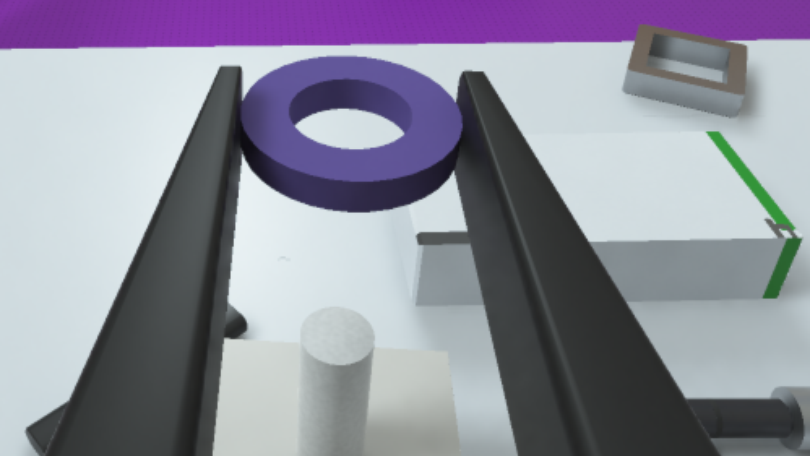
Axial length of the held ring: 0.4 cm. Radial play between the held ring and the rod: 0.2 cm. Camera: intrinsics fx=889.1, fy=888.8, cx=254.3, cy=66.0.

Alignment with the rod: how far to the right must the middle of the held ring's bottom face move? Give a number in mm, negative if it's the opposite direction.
0
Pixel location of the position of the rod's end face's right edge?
(374, 338)
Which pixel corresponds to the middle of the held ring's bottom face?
(348, 142)
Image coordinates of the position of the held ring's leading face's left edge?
(242, 135)
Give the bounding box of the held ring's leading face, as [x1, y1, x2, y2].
[241, 85, 457, 214]
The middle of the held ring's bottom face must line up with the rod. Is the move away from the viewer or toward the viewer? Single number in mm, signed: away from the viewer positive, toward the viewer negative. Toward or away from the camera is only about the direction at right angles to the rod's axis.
-2
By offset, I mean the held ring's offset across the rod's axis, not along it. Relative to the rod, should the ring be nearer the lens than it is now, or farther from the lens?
Nearer
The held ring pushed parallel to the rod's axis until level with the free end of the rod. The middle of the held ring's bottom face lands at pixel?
(336, 325)
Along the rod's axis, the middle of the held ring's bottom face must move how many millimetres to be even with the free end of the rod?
30 mm
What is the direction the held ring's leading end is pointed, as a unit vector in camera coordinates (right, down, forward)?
[0.00, 0.85, 0.52]
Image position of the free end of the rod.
(337, 334)
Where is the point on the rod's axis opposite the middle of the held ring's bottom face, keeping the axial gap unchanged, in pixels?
(349, 151)
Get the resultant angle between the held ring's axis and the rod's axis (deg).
0
